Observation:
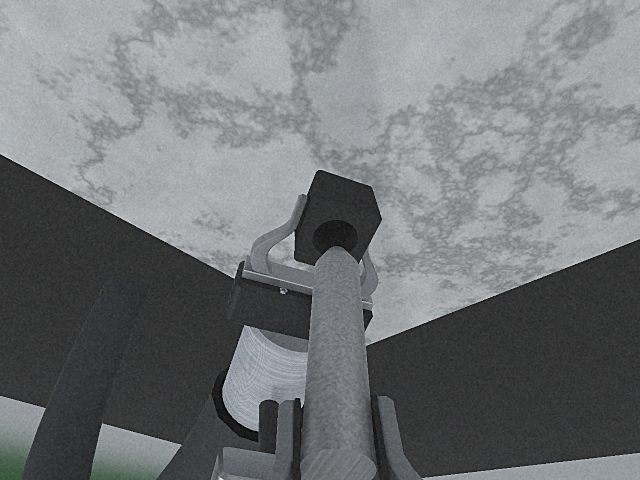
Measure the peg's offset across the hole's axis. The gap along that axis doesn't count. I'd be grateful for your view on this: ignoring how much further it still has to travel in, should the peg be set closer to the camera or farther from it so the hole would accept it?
farther

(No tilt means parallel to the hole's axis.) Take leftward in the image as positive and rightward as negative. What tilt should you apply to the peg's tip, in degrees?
3°

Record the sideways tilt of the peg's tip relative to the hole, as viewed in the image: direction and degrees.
Right, 3°

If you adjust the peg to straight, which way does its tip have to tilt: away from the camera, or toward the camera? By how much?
Toward the camera, 2 degrees

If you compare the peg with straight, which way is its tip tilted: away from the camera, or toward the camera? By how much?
Away from the camera, 2 degrees

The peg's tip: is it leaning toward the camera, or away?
away
